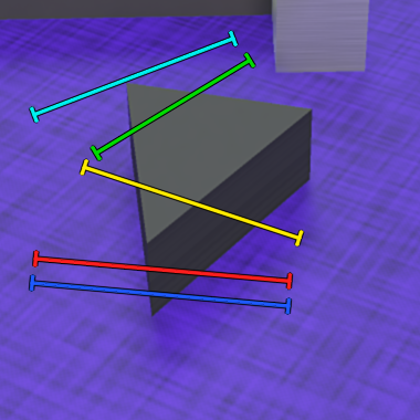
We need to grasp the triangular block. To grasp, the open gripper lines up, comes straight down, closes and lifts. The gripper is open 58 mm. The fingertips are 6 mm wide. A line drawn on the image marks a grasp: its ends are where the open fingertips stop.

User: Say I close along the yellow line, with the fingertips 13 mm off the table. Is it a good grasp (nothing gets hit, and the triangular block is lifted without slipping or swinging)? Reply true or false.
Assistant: true
